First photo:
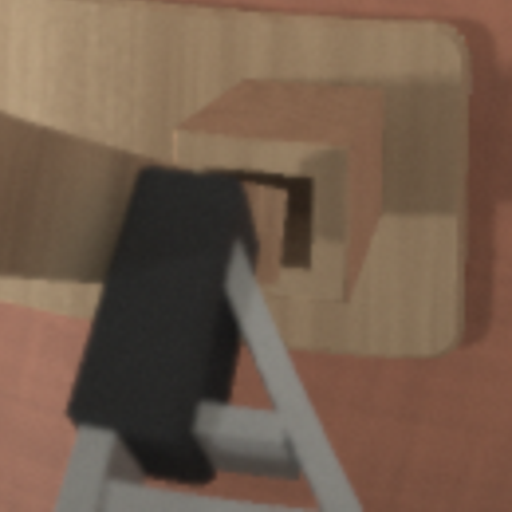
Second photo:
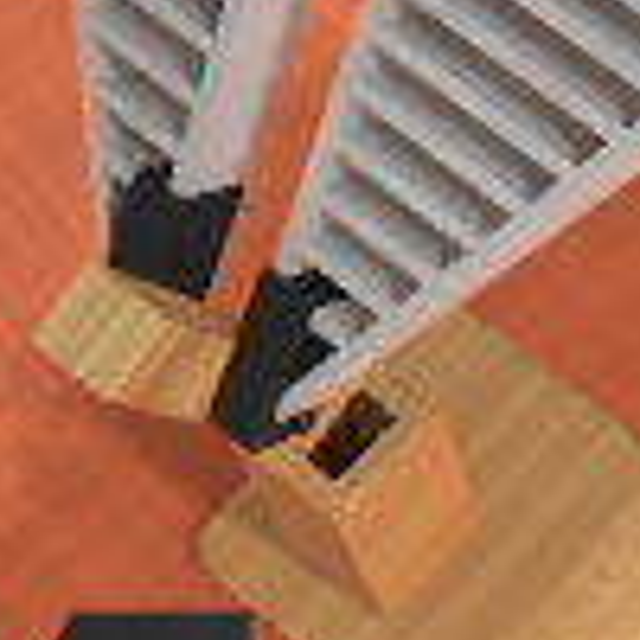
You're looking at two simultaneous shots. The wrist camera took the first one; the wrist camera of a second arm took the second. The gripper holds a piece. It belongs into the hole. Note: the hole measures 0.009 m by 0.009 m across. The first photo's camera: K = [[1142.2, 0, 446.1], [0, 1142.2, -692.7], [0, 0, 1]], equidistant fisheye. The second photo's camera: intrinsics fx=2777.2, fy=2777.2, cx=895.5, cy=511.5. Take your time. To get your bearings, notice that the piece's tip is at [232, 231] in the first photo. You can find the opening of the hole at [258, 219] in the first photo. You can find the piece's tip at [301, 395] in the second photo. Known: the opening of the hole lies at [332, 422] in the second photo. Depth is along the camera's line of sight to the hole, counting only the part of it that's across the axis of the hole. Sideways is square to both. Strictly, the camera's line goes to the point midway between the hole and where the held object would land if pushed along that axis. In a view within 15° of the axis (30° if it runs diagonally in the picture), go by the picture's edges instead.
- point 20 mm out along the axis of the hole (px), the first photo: [201, 292]
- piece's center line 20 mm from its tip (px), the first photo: [126, 217]
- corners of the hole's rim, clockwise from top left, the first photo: [206, 167], [312, 177], [311, 270], [205, 259]
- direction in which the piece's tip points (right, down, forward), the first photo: [0.16, 0.73, 0.67]
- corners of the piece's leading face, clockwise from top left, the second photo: [295, 338], [357, 387], [308, 452], [246, 403]
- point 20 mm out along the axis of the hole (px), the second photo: [290, 334]
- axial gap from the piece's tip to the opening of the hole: 10 mm
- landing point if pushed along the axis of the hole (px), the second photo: [321, 435]
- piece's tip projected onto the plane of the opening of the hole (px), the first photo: [257, 201]

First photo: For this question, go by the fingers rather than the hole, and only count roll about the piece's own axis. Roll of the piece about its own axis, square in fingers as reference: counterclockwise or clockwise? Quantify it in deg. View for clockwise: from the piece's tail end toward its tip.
1.2° clockwise

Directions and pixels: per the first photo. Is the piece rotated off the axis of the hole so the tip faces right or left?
right

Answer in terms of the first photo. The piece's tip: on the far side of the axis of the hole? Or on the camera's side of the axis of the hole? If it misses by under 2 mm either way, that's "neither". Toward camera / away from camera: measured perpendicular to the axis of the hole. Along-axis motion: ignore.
neither

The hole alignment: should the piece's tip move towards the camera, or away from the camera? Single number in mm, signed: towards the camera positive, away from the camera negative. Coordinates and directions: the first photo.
-1

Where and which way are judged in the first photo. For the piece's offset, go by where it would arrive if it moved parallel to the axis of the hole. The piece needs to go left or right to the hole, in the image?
Right

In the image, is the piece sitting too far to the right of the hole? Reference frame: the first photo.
No

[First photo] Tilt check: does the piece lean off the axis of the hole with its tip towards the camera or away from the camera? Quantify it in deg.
11.7° away

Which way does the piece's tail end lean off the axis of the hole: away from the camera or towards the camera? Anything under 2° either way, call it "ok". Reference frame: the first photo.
towards

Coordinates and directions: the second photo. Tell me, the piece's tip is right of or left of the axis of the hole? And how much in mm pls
2 mm left

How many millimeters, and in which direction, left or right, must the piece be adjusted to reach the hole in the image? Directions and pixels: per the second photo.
2 mm, right
